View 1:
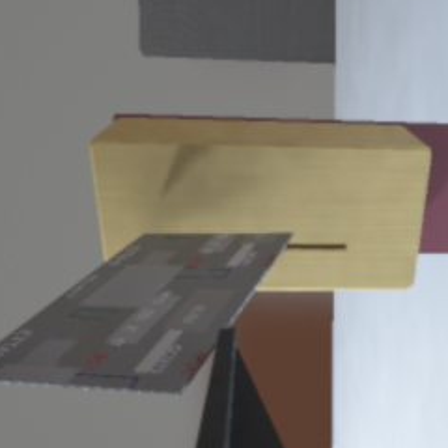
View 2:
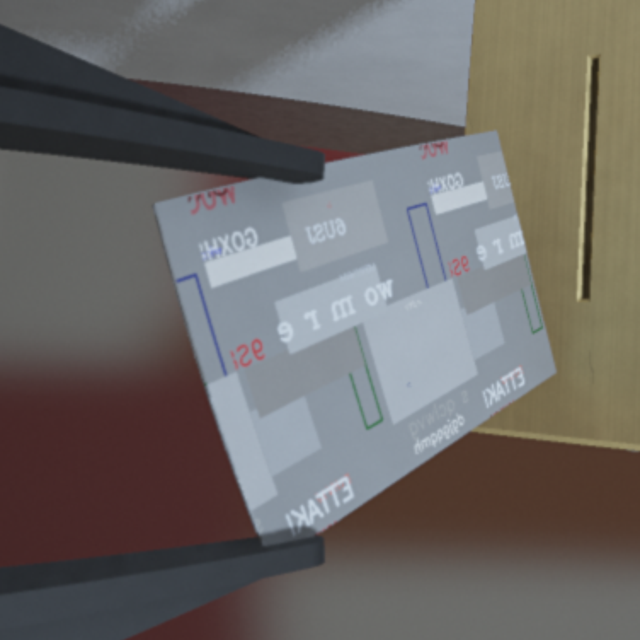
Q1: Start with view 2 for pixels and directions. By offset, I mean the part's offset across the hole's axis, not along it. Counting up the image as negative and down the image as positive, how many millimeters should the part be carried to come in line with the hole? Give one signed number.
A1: -20 mm
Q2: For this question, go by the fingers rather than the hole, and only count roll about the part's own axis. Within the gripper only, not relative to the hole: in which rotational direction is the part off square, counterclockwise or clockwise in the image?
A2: Counterclockwise
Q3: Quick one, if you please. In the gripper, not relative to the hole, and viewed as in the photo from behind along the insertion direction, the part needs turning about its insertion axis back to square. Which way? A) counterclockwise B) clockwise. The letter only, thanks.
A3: B
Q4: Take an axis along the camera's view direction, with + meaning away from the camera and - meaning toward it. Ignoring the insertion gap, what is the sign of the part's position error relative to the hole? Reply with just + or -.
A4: +
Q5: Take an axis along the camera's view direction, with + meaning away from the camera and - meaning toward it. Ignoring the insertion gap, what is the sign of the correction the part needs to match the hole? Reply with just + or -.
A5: -
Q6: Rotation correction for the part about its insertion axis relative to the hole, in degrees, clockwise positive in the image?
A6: +8
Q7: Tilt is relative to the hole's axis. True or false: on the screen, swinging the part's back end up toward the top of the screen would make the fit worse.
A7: False
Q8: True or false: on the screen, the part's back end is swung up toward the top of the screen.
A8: False
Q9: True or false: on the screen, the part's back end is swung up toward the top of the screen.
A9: False
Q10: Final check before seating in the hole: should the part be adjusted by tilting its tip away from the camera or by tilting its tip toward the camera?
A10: It should be adjusted by tilting its tip 7° toward the camera.
